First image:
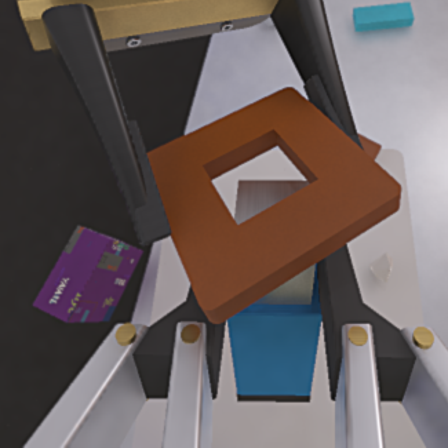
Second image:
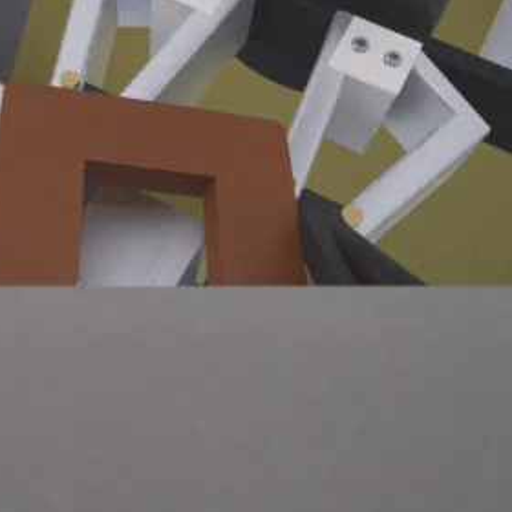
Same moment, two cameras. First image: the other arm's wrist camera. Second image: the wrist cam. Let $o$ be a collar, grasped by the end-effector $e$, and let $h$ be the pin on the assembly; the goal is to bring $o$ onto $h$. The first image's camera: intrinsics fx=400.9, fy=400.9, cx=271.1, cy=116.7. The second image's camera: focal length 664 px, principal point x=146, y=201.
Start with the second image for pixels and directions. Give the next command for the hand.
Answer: Tilt the collar's tail end 10° to the left, pivoting on its leading end. Roll it 30° clockwise, as seen from its tail end. Shift the collar 2.3 mm to the left and 3.3 mm further from the camera. Then push it straight on.

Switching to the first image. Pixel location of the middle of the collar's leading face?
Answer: x=262, y=188

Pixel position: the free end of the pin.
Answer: x=274, y=208

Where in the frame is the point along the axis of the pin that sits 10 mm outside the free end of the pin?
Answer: x=274, y=184

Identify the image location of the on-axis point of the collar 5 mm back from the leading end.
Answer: x=259, y=177

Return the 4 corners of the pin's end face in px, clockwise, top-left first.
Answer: x=238, y=179, x=311, y=180, x=317, y=242, x=231, y=242

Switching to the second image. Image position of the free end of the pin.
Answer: x=129, y=244

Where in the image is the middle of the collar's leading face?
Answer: x=141, y=246

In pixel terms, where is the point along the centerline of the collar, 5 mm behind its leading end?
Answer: x=148, y=233

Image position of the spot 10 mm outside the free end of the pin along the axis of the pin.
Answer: x=131, y=217

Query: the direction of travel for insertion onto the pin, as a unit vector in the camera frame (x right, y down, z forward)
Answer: [-0.06, 0.52, 0.85]

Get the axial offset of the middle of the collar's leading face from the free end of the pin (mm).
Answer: 6.0 mm

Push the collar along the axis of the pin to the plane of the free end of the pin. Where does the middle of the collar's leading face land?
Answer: x=140, y=262

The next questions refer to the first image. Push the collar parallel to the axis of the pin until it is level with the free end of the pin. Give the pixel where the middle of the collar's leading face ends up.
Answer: x=262, y=203
